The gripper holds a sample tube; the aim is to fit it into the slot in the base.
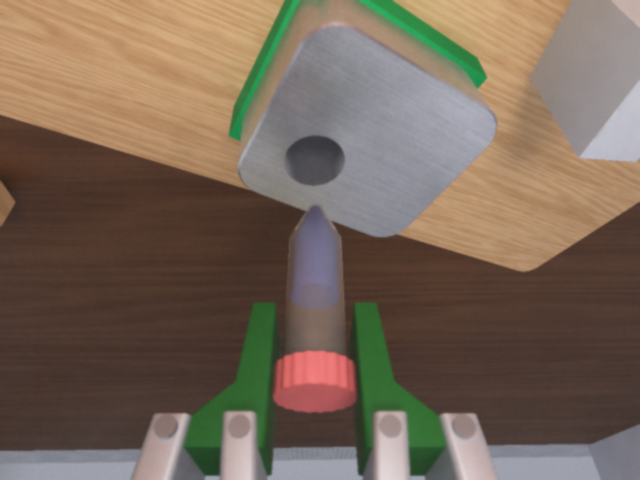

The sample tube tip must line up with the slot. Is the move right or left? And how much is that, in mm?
1 mm right
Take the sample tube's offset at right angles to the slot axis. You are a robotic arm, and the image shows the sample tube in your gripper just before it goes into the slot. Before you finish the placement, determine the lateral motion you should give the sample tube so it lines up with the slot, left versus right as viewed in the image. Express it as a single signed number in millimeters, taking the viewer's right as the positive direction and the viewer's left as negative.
+1 mm
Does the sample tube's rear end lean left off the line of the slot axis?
yes
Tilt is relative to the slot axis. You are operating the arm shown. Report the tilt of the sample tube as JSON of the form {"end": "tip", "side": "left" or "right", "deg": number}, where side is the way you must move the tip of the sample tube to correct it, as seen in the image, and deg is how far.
{"end": "tip", "side": "left", "deg": 4}
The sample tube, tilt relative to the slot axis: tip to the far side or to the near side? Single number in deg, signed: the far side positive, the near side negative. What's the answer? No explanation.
-3
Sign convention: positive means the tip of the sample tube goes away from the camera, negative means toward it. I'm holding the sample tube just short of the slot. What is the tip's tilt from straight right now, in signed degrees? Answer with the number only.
-3
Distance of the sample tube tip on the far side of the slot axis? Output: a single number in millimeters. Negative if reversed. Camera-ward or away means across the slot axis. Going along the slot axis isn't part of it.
14
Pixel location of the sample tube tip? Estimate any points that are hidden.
(315, 207)
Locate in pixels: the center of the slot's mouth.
(314, 161)
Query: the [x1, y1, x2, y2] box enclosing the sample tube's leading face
[309, 203, 321, 211]
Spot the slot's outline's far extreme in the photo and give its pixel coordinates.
(316, 185)
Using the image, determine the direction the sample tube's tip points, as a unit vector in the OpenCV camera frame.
[0.00, -0.77, 0.64]
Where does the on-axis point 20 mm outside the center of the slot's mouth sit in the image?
(318, 200)
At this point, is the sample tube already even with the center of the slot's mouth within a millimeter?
no
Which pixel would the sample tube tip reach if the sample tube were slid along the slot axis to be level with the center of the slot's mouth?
(314, 192)
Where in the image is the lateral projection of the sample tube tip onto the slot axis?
(316, 176)
